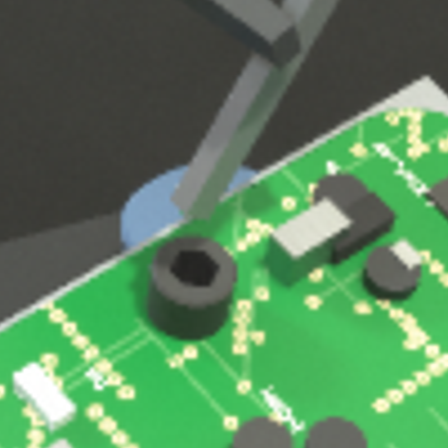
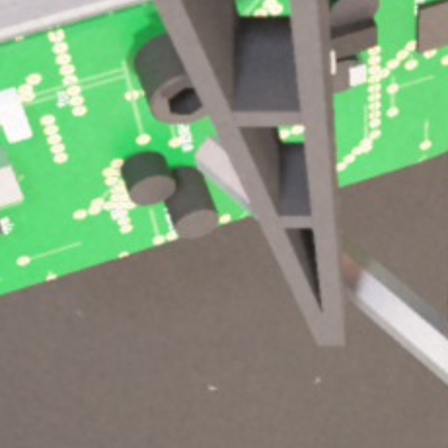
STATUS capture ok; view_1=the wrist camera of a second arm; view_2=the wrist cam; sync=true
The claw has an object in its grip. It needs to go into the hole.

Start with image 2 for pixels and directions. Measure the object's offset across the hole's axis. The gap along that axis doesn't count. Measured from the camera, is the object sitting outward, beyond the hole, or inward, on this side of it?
Inward

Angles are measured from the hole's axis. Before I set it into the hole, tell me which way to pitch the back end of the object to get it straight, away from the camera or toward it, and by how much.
Toward the camera by 3°

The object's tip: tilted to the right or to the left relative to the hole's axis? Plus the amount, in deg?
25 degrees left

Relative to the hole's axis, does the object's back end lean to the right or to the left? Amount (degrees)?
25 degrees right
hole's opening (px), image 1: (194, 268)
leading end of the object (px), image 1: (190, 206)
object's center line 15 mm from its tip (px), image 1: (248, 107)
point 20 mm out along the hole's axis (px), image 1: (213, 163)
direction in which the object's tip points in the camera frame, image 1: [-0.49, 0.72, 0.50]
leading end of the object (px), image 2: (208, 148)
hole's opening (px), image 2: (188, 101)
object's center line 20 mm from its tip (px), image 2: (320, 244)
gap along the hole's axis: 10 mm
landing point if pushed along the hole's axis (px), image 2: (185, 90)
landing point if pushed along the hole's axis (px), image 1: (182, 255)
